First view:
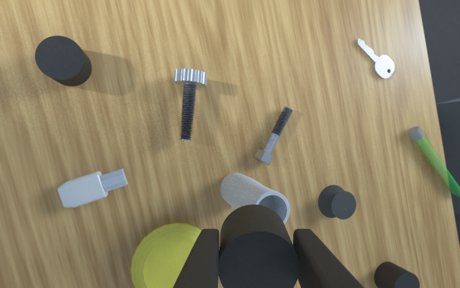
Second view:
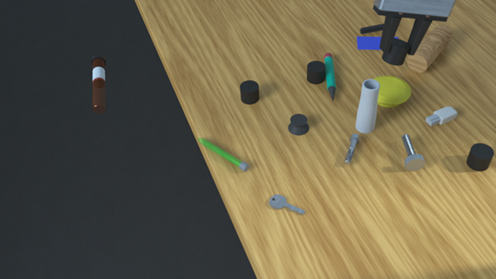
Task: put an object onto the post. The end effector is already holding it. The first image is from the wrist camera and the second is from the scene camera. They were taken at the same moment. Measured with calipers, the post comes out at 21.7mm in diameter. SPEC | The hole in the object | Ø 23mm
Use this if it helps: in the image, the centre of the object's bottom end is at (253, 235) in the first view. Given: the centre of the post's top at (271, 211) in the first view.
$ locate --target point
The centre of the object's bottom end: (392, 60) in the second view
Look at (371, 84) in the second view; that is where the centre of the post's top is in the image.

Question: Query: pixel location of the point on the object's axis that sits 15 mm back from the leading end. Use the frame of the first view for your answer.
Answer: (256, 255)

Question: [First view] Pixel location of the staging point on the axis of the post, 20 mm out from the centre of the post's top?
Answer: (288, 221)

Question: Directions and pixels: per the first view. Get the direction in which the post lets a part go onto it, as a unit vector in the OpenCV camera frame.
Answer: [-0.25, -0.02, 0.97]

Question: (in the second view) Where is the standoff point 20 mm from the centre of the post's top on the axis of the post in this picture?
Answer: (373, 72)

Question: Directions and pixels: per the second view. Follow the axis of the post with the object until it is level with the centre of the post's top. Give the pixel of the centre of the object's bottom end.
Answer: (388, 82)

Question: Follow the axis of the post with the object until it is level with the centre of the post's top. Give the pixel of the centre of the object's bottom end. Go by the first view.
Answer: (232, 214)

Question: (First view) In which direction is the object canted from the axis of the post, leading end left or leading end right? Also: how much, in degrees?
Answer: right, 14°

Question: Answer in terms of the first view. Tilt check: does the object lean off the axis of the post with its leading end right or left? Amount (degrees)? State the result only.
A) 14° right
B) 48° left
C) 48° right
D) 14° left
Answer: A

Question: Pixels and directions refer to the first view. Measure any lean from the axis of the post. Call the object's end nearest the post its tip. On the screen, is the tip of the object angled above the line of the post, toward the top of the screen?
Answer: Yes

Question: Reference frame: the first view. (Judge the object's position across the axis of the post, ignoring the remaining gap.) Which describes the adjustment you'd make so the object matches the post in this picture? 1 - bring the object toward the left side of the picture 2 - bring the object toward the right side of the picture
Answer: 2

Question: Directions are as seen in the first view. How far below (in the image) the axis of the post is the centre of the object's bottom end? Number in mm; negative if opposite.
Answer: 0.1
